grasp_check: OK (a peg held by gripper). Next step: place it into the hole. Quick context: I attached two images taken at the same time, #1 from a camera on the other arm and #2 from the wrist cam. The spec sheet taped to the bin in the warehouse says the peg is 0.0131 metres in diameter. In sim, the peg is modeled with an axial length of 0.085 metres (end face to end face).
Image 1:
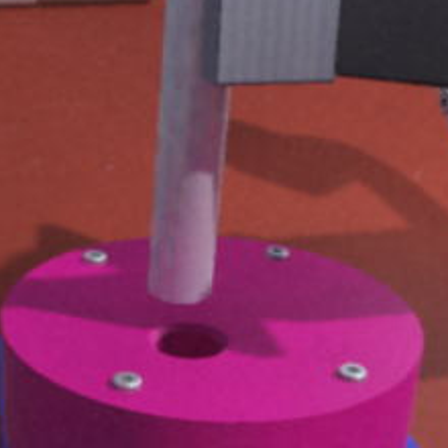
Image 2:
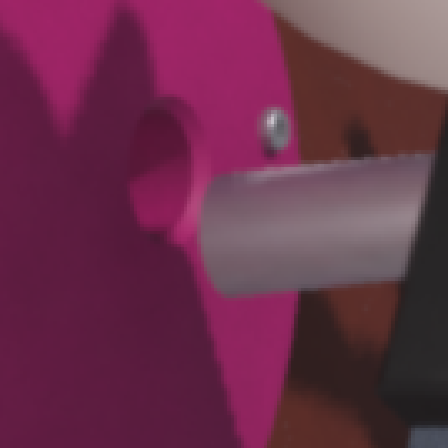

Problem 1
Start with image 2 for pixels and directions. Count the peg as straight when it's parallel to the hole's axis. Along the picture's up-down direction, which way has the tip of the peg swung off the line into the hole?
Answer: Downward
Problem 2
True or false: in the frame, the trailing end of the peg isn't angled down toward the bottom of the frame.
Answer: True
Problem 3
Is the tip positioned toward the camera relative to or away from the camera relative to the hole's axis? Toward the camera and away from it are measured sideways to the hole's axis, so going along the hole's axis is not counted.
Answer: Toward
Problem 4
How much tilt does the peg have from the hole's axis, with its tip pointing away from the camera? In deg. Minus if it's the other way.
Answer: -3
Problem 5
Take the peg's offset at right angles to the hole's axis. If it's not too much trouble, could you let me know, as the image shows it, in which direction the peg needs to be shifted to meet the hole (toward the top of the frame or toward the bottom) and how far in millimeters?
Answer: Toward the top of the frame, 7.1 mm
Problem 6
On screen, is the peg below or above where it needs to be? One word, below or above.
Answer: below
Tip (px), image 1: (179, 287)
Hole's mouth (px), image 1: (188, 340)
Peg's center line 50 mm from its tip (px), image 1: (198, 52)
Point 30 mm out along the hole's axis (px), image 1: (197, 202)
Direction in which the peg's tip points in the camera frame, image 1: [-0.05, 0.85, 0.53]
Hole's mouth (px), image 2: (172, 171)
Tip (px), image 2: (228, 235)
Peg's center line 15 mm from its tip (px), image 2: (370, 220)
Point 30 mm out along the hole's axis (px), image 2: (444, 163)
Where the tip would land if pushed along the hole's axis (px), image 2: (151, 237)
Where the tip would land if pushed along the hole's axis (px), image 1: (177, 322)
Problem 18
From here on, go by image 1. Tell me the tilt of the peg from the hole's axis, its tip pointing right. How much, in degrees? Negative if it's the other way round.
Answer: -1
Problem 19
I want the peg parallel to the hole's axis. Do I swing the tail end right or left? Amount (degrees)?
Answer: Left, 1°
